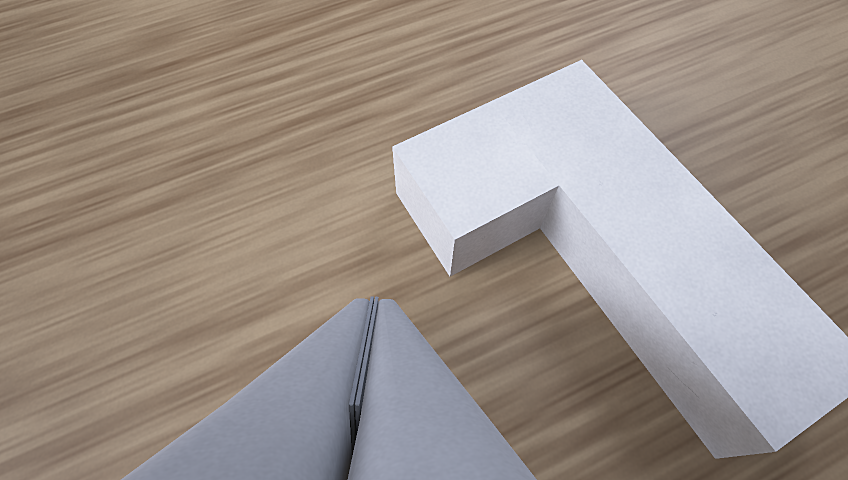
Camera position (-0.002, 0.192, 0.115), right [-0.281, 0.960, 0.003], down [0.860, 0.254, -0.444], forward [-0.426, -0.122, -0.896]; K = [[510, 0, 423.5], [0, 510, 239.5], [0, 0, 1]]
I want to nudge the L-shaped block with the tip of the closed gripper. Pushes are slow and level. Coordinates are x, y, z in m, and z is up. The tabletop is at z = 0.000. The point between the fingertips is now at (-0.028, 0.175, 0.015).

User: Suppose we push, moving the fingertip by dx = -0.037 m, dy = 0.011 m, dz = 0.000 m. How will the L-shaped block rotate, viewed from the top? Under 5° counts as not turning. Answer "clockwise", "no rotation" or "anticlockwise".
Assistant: clockwise

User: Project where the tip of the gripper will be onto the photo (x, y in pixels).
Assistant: (473, 189)

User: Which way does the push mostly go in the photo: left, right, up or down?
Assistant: up
